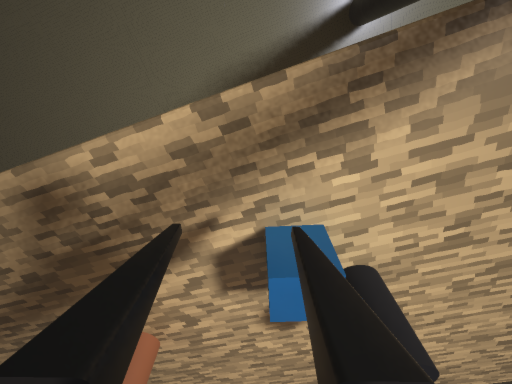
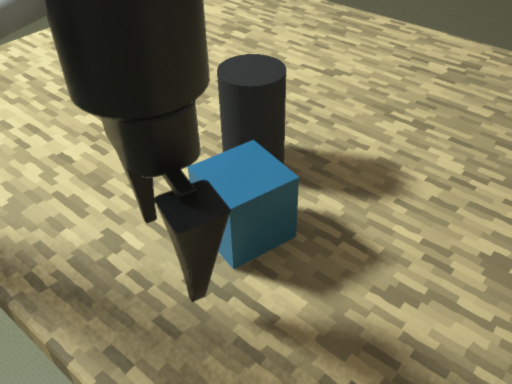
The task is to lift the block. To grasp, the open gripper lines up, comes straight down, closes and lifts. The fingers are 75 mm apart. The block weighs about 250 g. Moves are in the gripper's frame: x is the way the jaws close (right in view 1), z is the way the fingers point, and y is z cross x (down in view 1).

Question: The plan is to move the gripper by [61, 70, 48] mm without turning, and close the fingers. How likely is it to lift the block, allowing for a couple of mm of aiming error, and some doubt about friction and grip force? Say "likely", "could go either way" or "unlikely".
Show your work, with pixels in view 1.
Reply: Open fingertips: [263, 252] and [334, 253]
Their height above the table: 24 mm
Way in: clear.
The fingers overlap it by 43 mm from their tips.
Width at the pads: 65 mm
Once gripped, the pads press on it head-on.
Weight: about 250 g
Center of mass: [298, 270], 15 mm horizontally from the middle of where it's gripped
The pads can hold that.
Answer: likely
